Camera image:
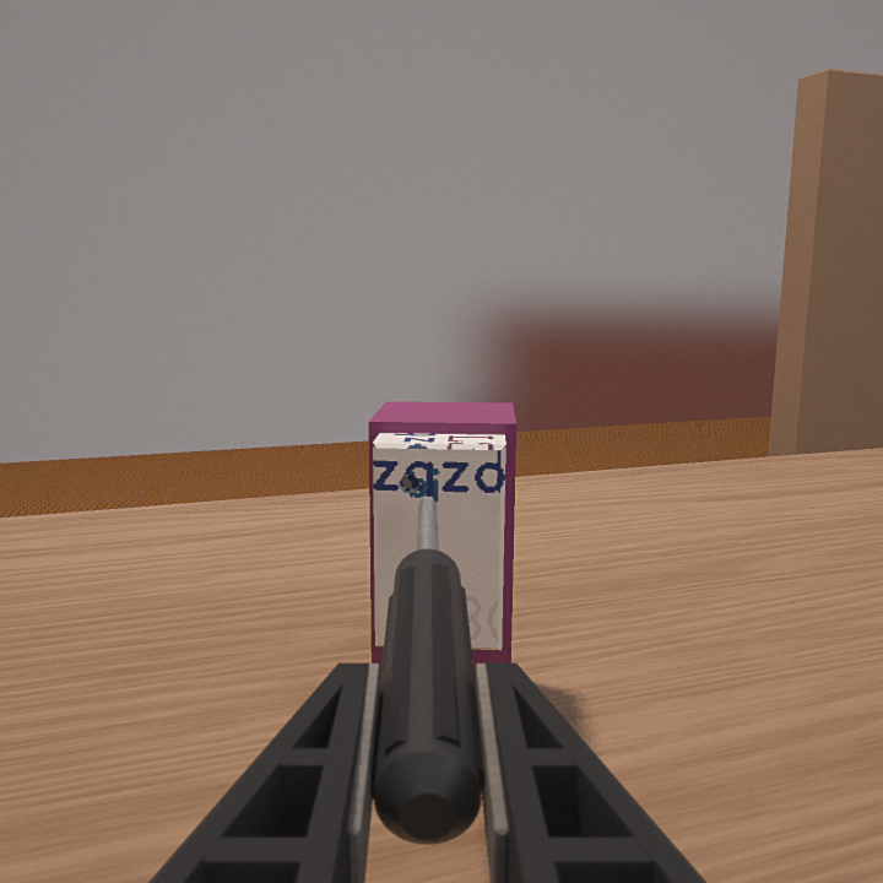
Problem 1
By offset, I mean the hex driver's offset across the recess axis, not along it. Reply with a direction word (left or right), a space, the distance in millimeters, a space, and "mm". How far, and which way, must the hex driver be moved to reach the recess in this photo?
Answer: left 5.4 mm
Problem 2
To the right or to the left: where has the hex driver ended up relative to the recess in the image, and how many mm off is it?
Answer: To the right, 5.4 mm
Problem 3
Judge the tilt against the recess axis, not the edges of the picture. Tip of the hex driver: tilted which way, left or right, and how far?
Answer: 4.9° to the left
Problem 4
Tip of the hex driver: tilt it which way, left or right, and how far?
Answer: 4.9° to the right
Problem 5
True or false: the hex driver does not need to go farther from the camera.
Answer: True
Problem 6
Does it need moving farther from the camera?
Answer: No.
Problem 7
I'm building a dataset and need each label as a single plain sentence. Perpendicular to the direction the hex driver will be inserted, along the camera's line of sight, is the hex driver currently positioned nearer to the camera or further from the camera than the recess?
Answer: It is positioned further from the camera.
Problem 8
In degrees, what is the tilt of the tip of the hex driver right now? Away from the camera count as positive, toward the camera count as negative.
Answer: -1.6°
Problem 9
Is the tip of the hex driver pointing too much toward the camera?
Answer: Yes
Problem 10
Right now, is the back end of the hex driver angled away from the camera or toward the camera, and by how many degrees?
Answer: Away from the camera, 1.6 degrees
